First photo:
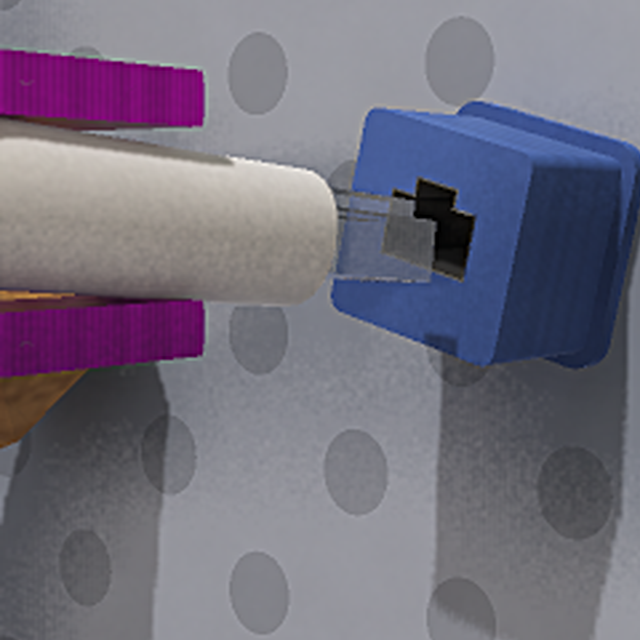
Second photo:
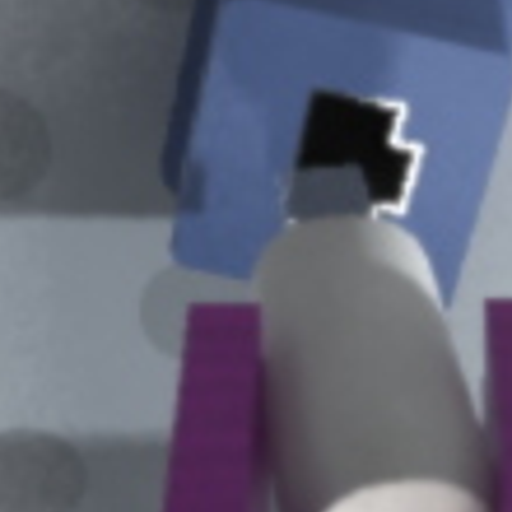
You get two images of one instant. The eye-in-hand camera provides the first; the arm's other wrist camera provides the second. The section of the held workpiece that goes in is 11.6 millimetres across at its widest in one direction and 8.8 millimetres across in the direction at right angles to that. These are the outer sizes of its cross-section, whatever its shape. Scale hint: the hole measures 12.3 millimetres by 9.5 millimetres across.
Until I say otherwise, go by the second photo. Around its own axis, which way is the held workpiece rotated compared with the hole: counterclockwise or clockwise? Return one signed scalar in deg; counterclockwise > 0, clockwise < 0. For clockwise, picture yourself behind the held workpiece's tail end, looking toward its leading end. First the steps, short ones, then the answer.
Across its leading end, its midline runs from (266, 235) to (374, 228)
Matched to the hole, that would run from (267, 223) to (372, 240)
So it's rolled about 15° counterclockwise
So: +15
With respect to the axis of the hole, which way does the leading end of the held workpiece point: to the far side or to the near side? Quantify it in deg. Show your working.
Leading end at (320, 232)
30 mm back along its center line: (364, 420)
If it were straight, that would be at (315, 430)
The difference has a component of 8.9 px to the near side
At about 12.12 px/mm, that's 8.9 / 12.12 = 0.7 mm
Its tail end leans asin(0.7 / 30) = 1° that way, so its leading end points to the far side
So: Far side, 1°
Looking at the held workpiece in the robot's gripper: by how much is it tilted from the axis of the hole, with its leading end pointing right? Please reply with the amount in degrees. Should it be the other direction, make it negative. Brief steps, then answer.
Leading end at (320, 232)
30 mm back along its center line: (364, 420)
If it were straight, that would be at (315, 430)
The difference has a component of 49.0 px right
At about 14.37 px/mm, that's 49.0 / 14.37 = 3.4 mm
Its tail end leans asin(3.4 / 30) = 7° that way, so its leading end points left
So: -7
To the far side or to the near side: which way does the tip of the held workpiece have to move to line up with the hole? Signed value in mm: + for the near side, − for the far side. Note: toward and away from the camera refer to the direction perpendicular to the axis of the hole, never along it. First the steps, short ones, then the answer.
The second photo: leading end at (320, 232), hole at (341, 164)
The first photo: leading end at (395, 251), hole at (427, 234)
Let g be the gap along the axis, d the offset away from the second photo's camera, and s the offset to the right in the second photo
s ≈ -1.6 mm
In the second photo it looks 5.5 mm out along the axis: 0.43 g + 0.9 d + 0.01 s = 5.5
In the first photo it looks 3.3 mm out along the axis: 0.7 g - 0.71 d - 0.04 s = 3.3
Solving: g = 7.3 mm, d = 2.6 mm
So: +2.6
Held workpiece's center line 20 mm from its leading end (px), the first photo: (230, 232)
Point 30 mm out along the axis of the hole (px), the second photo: (339, 345)
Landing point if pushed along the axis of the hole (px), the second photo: (321, 192)
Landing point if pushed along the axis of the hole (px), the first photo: (444, 249)
